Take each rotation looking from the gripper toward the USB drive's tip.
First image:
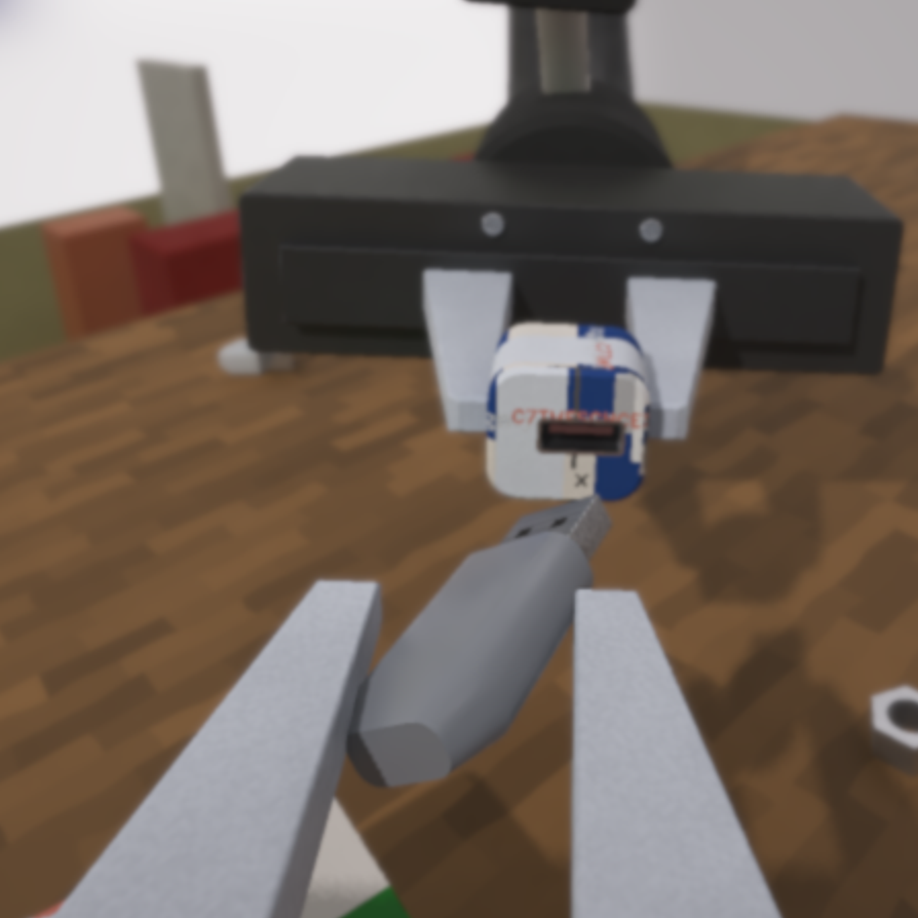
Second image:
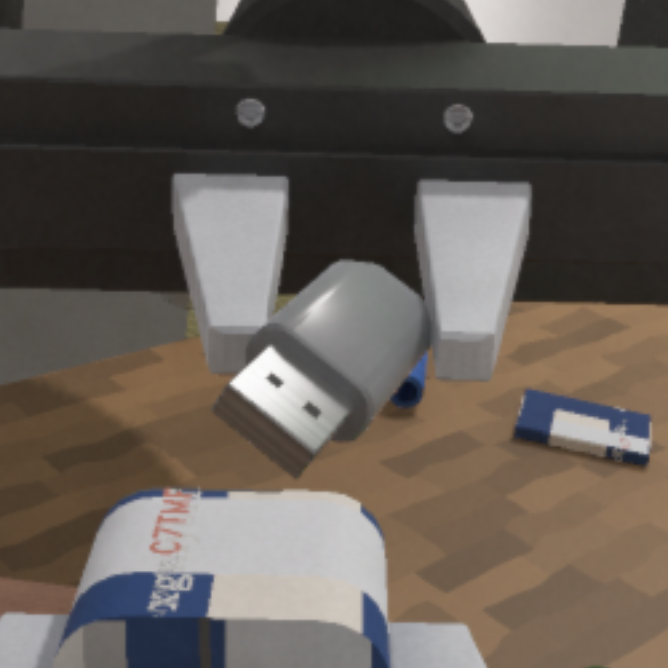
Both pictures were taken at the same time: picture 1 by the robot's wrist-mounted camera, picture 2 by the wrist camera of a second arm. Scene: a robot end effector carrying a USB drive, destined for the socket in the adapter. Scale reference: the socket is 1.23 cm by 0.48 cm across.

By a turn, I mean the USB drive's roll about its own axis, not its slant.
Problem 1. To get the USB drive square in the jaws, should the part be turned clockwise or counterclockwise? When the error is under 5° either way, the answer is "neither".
Clockwise
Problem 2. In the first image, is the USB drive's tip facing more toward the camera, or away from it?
Away
